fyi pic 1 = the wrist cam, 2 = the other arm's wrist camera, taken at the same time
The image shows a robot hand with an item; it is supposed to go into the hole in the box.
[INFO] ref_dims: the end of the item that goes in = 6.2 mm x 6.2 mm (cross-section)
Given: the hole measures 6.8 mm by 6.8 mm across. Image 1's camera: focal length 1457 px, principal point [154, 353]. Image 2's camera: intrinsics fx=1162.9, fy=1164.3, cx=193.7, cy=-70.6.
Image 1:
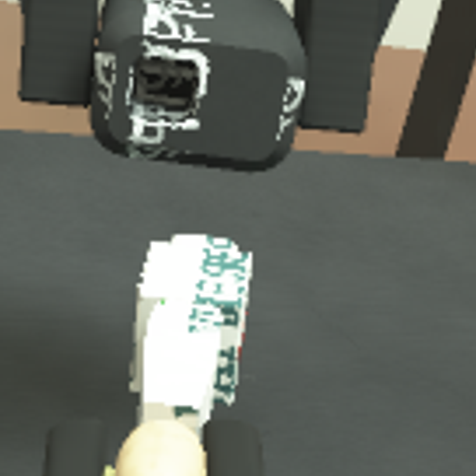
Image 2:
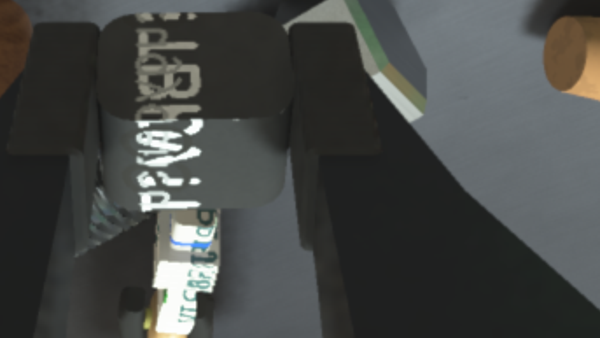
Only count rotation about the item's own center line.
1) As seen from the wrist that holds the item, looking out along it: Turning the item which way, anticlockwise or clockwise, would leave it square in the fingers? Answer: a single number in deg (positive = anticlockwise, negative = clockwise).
5
